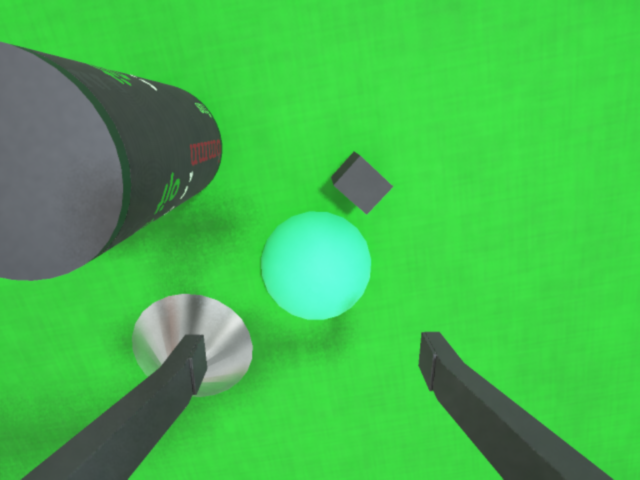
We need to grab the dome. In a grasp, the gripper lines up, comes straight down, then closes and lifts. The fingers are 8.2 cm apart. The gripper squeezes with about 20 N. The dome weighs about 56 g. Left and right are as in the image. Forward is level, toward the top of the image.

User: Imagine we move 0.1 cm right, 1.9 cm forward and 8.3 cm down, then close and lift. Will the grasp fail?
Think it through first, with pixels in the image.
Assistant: Open fingertips: [243, 238] and [384, 237]
Their height above the table: 2.1 cm
Way in: clear.
The fingers overlap it by 1.0 cm from their tips.
They meet a corner or a slope.
That's too steep for friction to hold.
Answer: Yes.

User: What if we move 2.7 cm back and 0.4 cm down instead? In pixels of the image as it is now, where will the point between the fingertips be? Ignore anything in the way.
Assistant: [313, 401]

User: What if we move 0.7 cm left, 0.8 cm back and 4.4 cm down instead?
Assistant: [299, 312]

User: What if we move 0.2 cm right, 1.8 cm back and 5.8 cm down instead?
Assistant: [317, 316]

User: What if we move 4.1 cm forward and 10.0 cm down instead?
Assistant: [312, 195]

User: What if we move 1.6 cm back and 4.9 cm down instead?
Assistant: [313, 321]

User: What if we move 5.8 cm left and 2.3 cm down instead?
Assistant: [180, 321]

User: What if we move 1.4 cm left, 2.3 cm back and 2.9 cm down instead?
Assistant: [284, 357]
